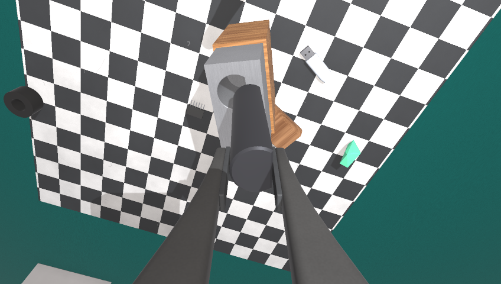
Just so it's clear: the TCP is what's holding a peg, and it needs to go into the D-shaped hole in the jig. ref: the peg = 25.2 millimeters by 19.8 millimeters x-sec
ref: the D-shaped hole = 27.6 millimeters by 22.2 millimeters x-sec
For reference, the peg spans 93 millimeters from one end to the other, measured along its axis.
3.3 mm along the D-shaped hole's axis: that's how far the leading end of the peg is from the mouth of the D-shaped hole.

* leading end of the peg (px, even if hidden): (249, 100)
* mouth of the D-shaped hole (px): (235, 92)
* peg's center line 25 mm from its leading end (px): (251, 113)
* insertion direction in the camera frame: [0.08, -0.53, 0.84]
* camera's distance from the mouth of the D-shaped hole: 21.5 cm
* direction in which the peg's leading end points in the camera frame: [-0.04, -0.48, 0.88]
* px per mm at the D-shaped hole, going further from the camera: 1.2
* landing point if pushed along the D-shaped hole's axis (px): (250, 98)
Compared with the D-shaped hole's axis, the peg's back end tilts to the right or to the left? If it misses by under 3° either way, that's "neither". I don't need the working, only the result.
right
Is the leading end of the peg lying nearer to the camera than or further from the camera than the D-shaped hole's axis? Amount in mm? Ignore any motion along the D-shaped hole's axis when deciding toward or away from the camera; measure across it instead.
further, 1.1 mm
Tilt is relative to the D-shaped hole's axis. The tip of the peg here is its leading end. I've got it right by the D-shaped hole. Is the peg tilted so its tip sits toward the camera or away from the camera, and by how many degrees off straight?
Tip away from the camera, 5°
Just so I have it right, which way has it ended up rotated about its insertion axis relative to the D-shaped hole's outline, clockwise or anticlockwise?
Clockwise
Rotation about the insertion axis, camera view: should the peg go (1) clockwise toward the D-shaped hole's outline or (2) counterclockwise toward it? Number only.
2
